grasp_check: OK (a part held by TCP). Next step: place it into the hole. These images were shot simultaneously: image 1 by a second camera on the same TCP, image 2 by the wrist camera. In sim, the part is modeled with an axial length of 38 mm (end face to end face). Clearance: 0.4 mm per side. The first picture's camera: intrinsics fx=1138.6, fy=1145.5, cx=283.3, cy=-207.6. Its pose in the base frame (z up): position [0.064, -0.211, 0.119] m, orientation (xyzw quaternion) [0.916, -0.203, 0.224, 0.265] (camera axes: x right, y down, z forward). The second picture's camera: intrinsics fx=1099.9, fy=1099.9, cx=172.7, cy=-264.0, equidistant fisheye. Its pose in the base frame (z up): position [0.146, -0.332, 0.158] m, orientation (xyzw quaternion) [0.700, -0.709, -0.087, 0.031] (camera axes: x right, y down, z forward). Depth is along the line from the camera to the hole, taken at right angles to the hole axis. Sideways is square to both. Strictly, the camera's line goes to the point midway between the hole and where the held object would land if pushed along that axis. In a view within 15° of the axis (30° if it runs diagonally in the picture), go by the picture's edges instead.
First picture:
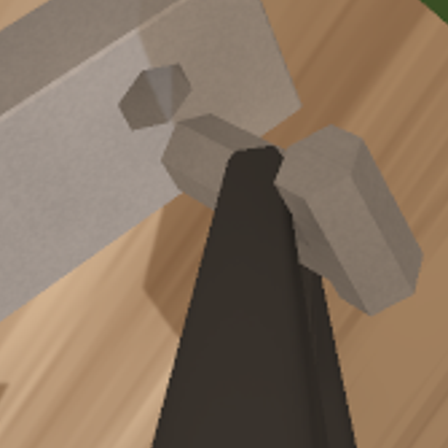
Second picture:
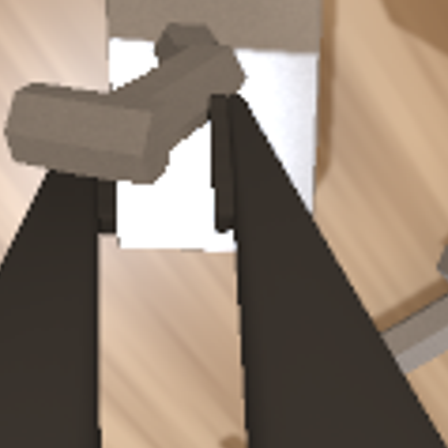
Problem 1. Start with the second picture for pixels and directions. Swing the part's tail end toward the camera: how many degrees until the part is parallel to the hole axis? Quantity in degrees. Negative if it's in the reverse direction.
-12

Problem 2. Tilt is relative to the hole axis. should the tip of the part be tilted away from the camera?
no

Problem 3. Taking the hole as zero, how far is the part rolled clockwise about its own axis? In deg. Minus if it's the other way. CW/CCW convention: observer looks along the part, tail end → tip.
0

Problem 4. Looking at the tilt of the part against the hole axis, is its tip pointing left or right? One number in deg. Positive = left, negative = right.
-18
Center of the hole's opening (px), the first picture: (155, 97)
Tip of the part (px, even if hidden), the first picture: (191, 149)
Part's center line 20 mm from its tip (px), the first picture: (286, 201)
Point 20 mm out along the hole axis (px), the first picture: (230, 200)
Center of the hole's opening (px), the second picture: (187, 52)
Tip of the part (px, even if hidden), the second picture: (214, 73)
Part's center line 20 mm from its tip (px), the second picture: (161, 108)
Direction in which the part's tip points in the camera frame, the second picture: [0.35, 0.07, 0.93]
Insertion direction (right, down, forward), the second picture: [0.08, -0.17, 0.98]
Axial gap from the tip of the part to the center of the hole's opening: 7 mm
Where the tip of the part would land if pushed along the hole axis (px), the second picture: (216, 51)
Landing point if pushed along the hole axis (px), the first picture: (167, 115)

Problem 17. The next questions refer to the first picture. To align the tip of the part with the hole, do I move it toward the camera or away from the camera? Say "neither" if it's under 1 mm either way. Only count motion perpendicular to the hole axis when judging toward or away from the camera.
Toward

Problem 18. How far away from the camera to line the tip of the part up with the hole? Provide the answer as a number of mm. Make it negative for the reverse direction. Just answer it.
-4
